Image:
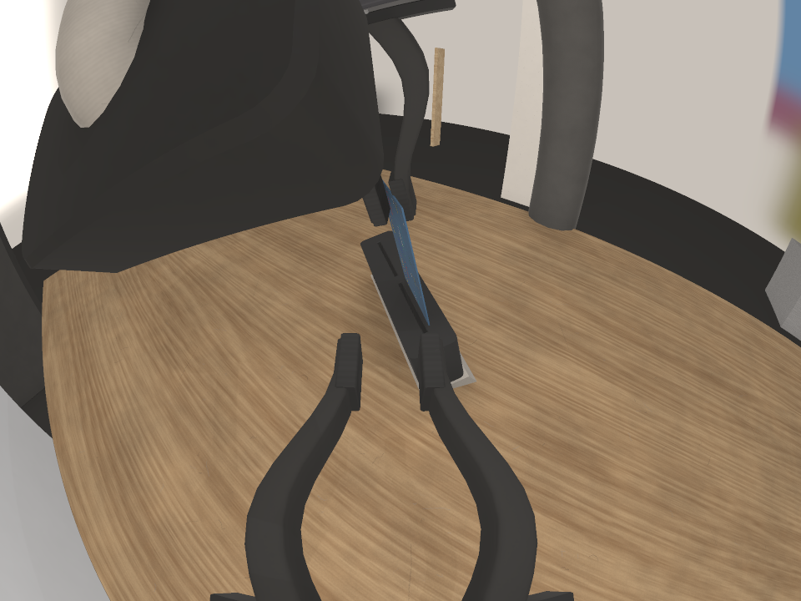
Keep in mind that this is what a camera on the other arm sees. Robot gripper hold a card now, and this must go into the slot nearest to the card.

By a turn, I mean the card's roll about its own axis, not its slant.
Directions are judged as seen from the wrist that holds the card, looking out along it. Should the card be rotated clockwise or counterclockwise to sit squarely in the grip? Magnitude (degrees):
clockwise, 21°
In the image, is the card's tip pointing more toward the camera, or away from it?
away
